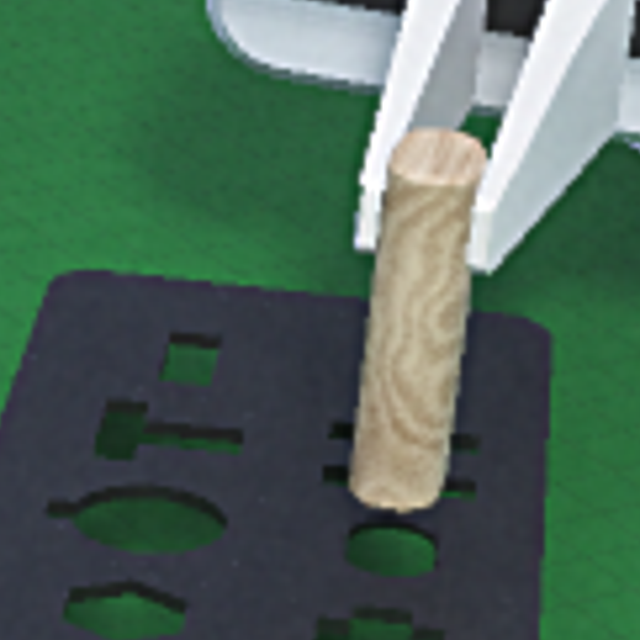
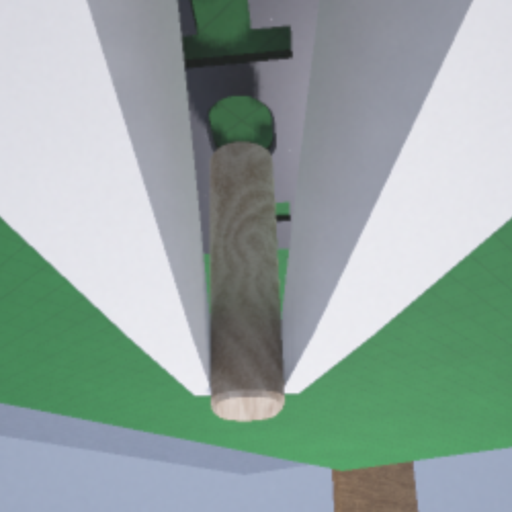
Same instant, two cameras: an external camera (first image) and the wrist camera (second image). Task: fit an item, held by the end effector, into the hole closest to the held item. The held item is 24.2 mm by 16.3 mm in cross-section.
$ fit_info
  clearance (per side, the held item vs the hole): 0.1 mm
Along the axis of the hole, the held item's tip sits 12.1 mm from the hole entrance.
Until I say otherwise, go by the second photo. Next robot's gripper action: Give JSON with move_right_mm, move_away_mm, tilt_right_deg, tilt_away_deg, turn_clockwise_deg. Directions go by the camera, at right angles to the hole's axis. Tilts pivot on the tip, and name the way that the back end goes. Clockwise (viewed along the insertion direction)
{"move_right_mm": 0.1, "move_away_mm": 0.0, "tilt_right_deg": -2, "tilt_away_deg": -1, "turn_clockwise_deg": -7}
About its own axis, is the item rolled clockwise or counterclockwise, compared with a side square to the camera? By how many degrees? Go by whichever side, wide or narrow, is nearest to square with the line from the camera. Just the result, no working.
clockwise, 1 degree
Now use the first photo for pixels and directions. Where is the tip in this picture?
(396, 484)
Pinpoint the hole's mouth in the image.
(391, 544)
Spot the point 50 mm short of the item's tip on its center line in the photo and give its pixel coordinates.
(428, 231)
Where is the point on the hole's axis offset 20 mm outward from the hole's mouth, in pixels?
(401, 445)
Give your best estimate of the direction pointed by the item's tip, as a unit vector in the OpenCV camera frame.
[-0.13, 0.84, 0.53]
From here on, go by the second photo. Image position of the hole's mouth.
(241, 133)
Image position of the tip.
(241, 169)
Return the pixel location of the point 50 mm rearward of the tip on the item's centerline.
(246, 347)
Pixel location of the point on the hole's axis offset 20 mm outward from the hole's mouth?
(241, 194)
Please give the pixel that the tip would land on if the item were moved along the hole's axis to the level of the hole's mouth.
(241, 133)
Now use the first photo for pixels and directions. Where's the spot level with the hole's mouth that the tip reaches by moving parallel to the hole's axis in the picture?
(391, 544)
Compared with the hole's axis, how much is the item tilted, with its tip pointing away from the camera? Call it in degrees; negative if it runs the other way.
2
